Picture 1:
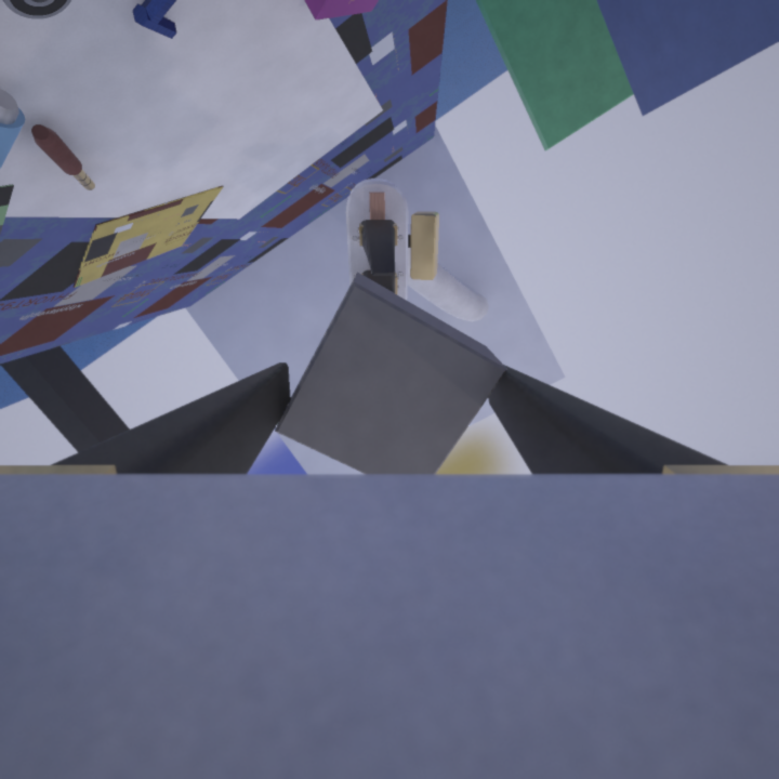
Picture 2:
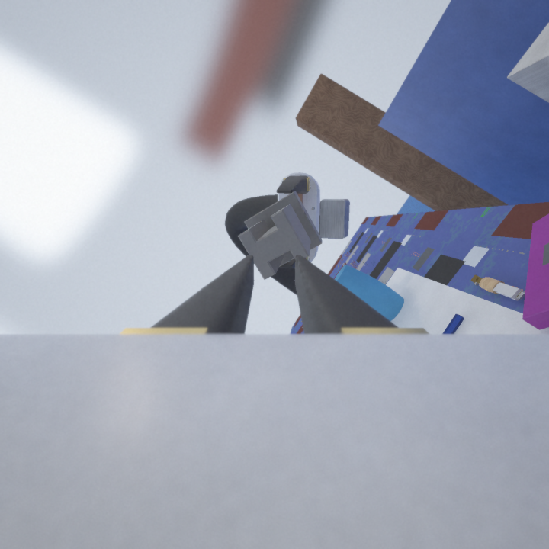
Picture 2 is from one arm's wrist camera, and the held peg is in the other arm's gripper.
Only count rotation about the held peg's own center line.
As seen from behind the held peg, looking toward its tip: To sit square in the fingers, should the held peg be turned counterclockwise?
Yes
